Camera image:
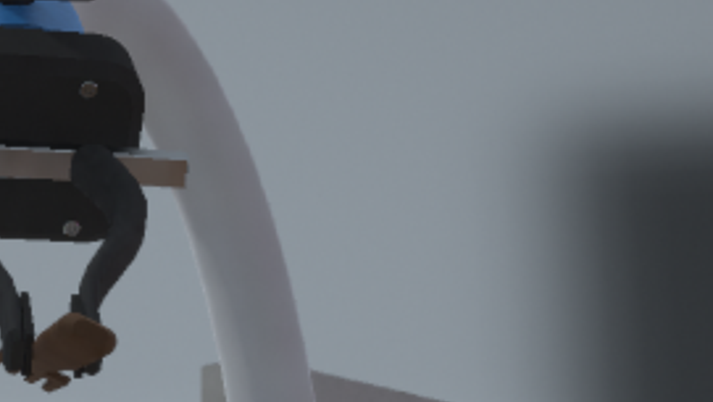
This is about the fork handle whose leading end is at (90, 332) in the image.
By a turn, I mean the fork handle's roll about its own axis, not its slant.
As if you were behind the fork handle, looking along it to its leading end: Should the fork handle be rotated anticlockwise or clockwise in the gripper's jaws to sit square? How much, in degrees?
24 degrees clockwise
